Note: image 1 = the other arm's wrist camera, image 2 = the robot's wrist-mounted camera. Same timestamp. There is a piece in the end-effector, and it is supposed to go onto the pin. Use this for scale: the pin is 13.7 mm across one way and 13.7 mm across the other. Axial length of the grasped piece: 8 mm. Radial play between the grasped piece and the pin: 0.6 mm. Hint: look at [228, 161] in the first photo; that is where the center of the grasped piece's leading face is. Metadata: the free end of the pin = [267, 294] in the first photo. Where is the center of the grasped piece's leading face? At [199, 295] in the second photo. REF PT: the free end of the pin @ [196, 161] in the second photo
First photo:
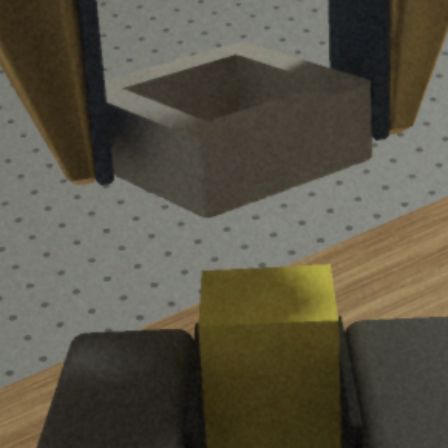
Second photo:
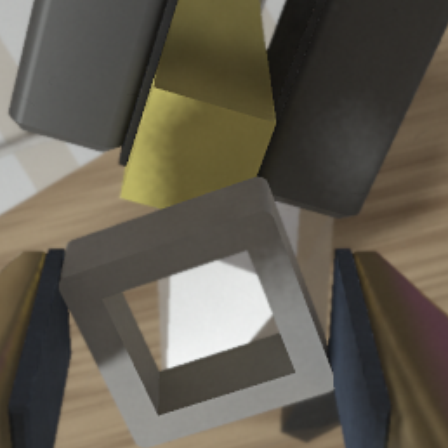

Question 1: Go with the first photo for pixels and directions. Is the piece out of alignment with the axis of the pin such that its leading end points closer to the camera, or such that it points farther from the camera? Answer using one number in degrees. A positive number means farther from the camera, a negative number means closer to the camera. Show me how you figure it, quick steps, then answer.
Leading end at [228, 161]
10 mm back along its center line: [221, 68]
If it were straight, that would be at [222, 67]
The difference has a component of 0.9 px closer to the camera
At about 2.69 px/mm, that's 0.9 / 2.69 = 0.3 mm
Its tail end leans asin(0.3 / 10) = 2° that way, so its leading end points farther from the camera
So: +2
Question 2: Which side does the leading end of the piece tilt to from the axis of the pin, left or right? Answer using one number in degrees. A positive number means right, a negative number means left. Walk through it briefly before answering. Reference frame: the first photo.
Leading end at [228, 161]
10 mm back along its center line: [221, 68]
If it were straight, that would be at [222, 67]
The difference has a component of 1.2 px left
At about 9.87 px/mm, that's 1.2 / 9.87 = 0.1 mm
Its tail end leans asin(0.1 / 10) = 1° that way, so its leading end points right
So: +1
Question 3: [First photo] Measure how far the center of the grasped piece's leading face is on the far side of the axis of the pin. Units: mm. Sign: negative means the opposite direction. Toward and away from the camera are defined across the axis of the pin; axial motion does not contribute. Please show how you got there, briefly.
The first photo: leading end at [228, 161], pin at [267, 294]
The second photo: leading end at [199, 295], pin at [196, 161]
Let g be the gap along the axis, d the offset away from the first photo's camera, and s the offset to the right in the first photo
s ≈ -3.3 mm
In the first photo it looks 14.1 mm out along the axis: 0.91 g + 0.42 d + 0.01 s = 14.1
In the second photo it looks 14.1 mm out along the axis: 0.42 g + 0.88 d - 0.24 s = 14.1
Solving: g = 11.0 mm, d = 9.9 mm
So: +9.9
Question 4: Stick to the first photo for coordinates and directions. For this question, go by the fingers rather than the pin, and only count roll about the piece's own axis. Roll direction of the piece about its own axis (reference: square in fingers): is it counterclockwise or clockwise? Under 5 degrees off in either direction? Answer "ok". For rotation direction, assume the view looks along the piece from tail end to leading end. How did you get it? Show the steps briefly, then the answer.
Across its leading end, its midline runs from [142, 190] to [308, 133]
Square in the fingers, that would run from [126, 179] to [326, 144]
So it's rolled about 20° counterclockwise
So: counterclockwise
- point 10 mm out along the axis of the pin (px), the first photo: [262, 202]
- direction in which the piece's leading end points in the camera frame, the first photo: [0.08, 0.87, 0.48]
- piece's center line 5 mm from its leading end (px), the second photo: [200, 319]
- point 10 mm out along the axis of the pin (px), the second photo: [195, 202]
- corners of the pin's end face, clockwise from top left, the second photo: [153, 87], [276, 123], [236, 230], [120, 197]
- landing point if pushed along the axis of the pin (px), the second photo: [200, 244]
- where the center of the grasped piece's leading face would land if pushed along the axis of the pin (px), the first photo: [233, 258]
